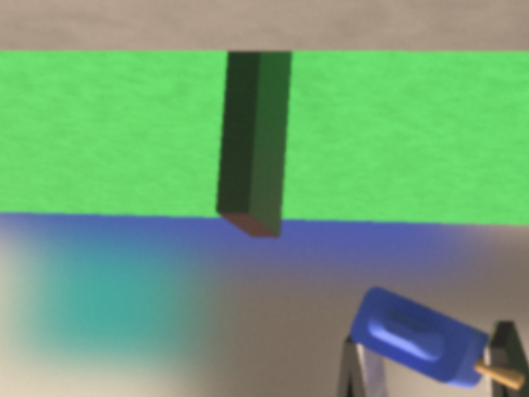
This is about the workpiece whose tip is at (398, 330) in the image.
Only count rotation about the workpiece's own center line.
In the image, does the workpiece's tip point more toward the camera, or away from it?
toward

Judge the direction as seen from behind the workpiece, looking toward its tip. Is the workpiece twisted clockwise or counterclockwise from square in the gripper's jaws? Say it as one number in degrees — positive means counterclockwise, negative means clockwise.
22

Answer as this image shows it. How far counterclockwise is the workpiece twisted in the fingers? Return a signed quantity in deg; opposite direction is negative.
-22
